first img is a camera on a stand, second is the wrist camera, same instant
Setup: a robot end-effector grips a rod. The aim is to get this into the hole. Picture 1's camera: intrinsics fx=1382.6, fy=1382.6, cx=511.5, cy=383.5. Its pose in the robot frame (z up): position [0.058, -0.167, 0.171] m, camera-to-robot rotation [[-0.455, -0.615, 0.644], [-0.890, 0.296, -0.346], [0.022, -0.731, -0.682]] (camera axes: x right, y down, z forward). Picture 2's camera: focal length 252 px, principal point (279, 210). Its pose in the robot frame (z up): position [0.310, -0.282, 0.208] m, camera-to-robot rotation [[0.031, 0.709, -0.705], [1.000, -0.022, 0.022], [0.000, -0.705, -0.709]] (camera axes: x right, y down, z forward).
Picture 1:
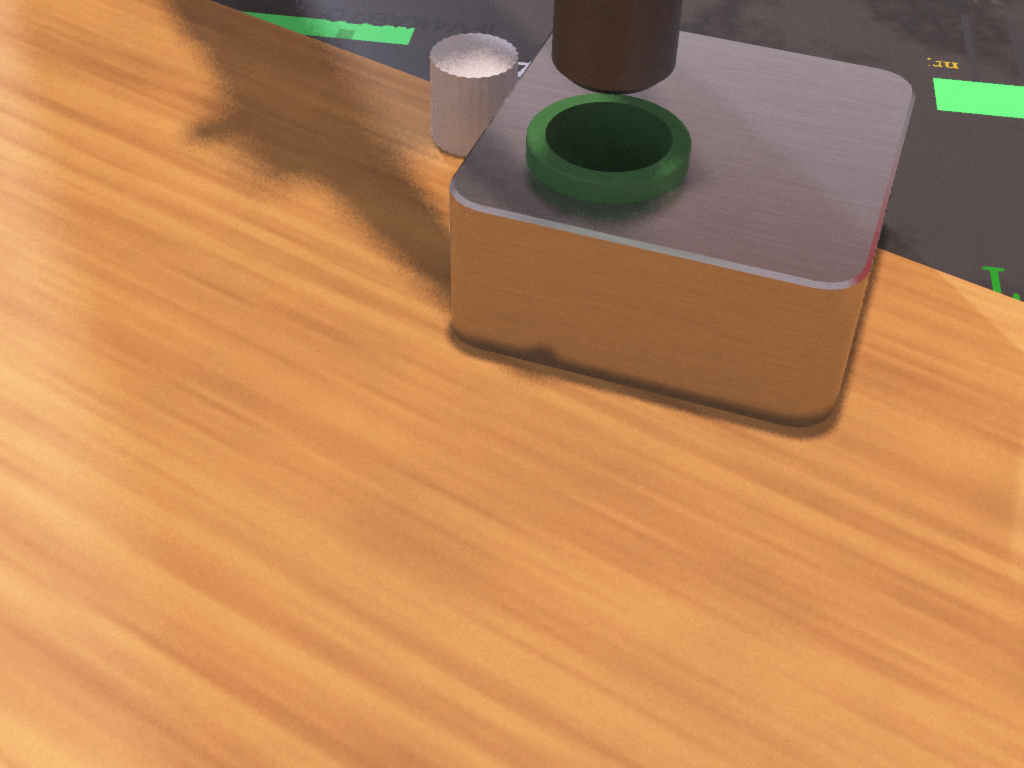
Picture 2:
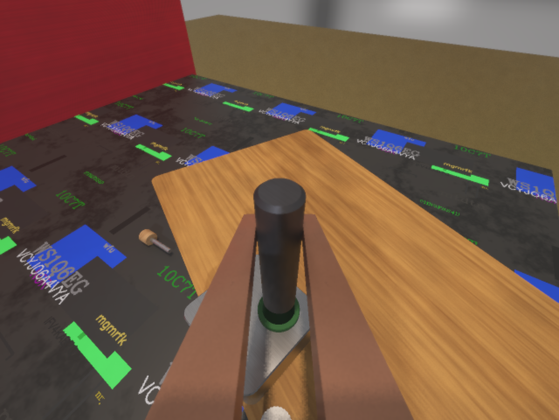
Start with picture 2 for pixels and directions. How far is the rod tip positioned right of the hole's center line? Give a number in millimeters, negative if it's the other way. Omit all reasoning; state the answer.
+0.3
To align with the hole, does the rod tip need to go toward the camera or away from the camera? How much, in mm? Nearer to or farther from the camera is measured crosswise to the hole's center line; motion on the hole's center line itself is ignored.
0.0 mm
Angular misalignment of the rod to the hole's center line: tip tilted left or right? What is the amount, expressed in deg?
0°
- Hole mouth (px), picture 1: (609, 135)
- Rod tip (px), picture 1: (612, 67)
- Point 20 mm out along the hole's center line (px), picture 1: (617, 33)
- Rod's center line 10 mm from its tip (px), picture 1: (617, 14)
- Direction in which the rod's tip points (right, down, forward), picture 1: [-0.02, 0.73, 0.69]
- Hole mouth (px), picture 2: (278, 307)
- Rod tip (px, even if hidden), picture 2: (279, 298)
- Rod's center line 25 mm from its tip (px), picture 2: (279, 279)
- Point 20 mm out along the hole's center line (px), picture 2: (278, 294)
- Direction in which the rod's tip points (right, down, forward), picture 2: [0.00, 0.71, 0.71]
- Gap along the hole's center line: 13.6 mm
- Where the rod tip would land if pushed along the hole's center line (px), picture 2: (279, 307)
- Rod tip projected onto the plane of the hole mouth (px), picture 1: (607, 136)
